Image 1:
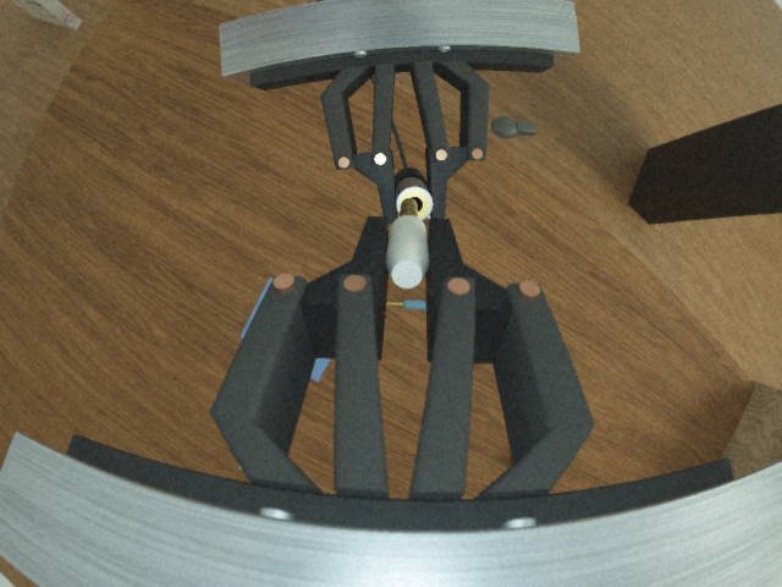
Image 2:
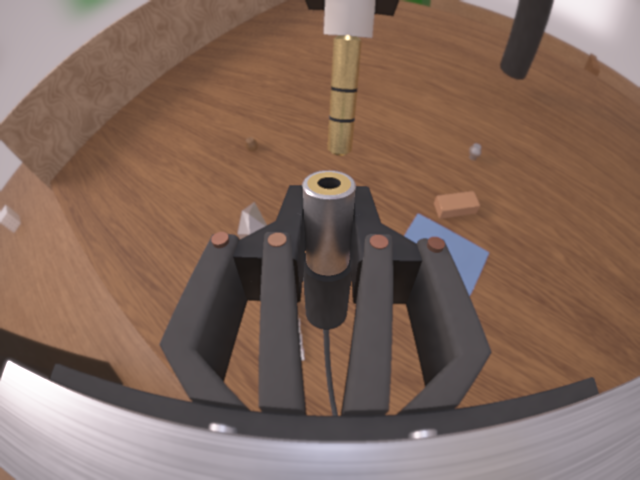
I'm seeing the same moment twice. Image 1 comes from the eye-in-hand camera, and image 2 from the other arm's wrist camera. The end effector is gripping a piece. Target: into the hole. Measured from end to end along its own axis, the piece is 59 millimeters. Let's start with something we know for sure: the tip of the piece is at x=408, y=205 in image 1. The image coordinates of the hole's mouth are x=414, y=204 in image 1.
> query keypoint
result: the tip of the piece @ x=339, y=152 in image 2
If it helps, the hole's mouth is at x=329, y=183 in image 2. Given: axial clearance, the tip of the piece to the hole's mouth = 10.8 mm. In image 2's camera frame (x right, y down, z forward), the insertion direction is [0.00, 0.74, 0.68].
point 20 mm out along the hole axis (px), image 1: x=417, y=215
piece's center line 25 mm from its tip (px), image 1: x=408, y=226
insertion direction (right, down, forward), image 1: [0.01, -0.42, 0.91]
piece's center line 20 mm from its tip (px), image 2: x=345, y=76
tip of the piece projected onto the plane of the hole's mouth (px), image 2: x=338, y=187
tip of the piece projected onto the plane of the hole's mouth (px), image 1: x=408, y=200
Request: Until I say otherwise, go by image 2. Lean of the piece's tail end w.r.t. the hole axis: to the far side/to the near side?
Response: far side
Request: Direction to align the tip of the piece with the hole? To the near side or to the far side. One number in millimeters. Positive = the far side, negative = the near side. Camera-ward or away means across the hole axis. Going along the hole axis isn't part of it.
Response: +2.1
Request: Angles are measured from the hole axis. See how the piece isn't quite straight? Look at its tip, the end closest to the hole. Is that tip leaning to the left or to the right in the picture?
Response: Left
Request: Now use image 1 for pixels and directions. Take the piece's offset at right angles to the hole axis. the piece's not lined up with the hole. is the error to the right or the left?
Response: to the left
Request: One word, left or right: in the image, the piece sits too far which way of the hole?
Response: left
